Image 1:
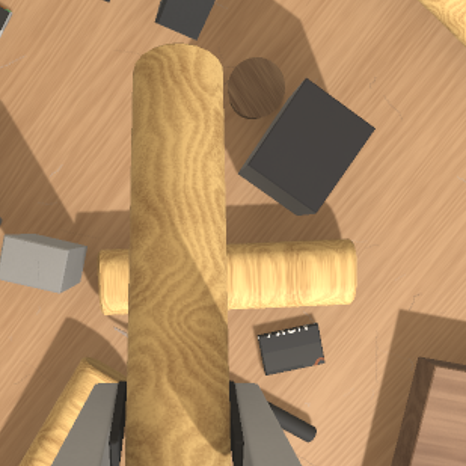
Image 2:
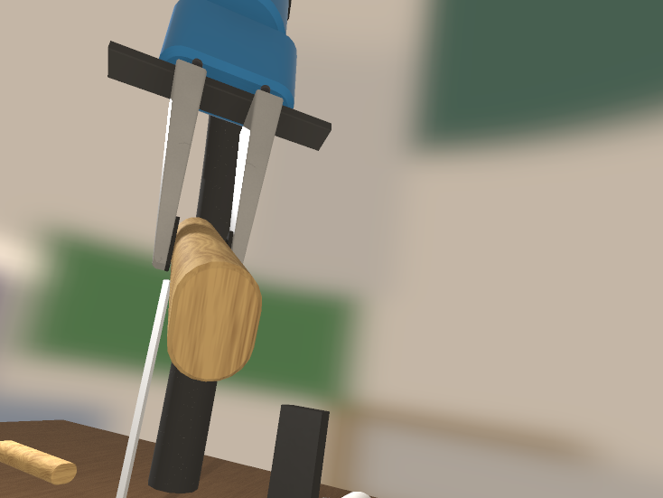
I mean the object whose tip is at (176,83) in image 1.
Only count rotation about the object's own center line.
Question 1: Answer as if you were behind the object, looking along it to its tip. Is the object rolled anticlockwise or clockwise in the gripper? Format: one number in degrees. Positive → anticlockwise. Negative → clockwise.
-5
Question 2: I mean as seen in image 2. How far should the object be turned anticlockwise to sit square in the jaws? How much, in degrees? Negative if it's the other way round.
-5
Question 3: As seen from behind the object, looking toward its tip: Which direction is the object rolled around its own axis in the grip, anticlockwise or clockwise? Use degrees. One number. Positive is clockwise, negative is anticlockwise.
+5
